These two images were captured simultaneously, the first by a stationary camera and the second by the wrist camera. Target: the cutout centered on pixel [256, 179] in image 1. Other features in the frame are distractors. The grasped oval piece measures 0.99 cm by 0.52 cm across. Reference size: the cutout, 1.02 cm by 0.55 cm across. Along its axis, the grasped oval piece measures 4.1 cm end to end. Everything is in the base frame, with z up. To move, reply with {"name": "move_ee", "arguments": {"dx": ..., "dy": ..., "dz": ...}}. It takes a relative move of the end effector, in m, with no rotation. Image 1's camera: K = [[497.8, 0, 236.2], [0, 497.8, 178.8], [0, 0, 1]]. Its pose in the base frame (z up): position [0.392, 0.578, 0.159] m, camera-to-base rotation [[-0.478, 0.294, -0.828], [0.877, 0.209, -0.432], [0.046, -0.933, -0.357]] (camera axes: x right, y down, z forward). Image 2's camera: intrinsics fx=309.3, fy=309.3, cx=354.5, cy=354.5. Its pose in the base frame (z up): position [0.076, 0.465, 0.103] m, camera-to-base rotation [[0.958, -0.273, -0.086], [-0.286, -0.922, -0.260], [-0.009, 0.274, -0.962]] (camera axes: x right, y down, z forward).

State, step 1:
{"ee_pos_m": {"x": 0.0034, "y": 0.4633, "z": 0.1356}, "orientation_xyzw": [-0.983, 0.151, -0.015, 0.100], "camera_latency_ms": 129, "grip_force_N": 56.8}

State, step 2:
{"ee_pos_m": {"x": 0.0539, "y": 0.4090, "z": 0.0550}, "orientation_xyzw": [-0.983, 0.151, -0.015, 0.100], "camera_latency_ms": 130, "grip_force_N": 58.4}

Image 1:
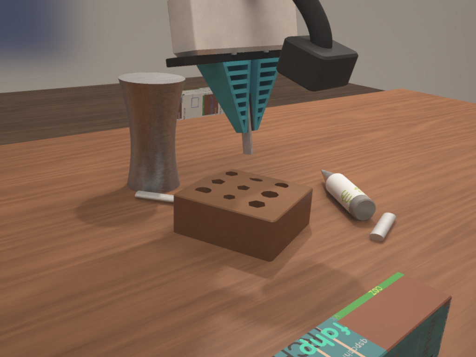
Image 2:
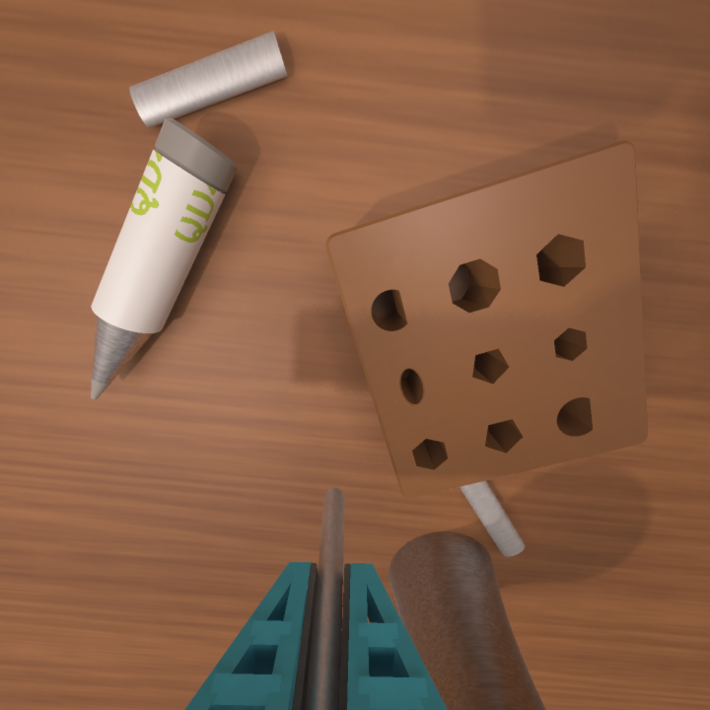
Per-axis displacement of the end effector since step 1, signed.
{"x": 0.0505, "y": -0.0543, "z": -0.0806}

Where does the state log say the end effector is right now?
{"x": 0.0539, "y": 0.4090, "z": 0.0550}

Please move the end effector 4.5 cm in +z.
{"name": "move_ee", "arguments": {"dx": 0.0000, "dy": 0.0000, "dz": 0.0450}}
